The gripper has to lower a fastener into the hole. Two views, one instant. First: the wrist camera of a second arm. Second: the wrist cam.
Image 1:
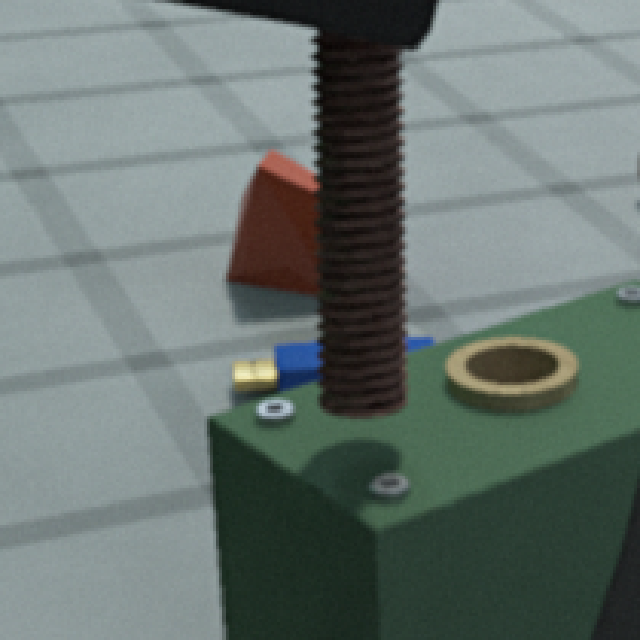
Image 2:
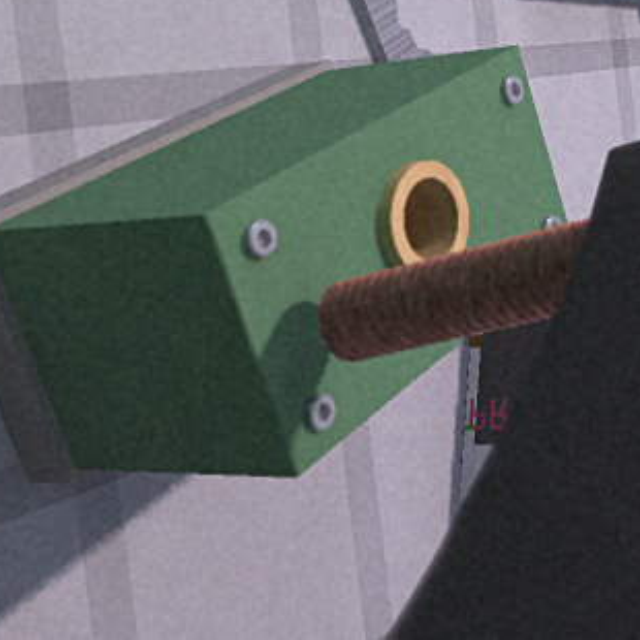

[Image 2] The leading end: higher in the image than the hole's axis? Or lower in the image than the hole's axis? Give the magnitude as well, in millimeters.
12.2 mm lower
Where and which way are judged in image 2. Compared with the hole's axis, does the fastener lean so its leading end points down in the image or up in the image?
down
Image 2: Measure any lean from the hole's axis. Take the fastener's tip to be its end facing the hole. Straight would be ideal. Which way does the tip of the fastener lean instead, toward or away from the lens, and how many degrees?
Toward the lens, 3°
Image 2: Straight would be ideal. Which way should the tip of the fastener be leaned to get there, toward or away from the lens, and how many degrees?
Away from the lens, 3°
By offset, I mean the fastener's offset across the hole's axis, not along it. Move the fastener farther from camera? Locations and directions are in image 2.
Yes
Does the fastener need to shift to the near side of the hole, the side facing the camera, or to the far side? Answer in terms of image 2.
far
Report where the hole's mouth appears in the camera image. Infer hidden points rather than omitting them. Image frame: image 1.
(512, 364)
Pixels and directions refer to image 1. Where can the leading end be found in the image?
(363, 405)
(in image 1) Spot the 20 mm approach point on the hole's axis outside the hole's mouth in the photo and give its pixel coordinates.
(511, 209)
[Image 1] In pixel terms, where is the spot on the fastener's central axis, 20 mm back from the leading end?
(360, 229)
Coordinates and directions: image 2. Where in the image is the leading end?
(345, 321)
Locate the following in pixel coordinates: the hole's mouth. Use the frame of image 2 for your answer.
(431, 219)
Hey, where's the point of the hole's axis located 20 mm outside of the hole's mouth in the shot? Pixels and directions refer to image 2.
(556, 210)
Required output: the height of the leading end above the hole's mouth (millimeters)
3.2
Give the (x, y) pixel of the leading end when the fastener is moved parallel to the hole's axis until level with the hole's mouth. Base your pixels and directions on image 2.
(324, 322)
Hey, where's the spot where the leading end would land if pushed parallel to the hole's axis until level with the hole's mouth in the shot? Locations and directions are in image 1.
(364, 431)
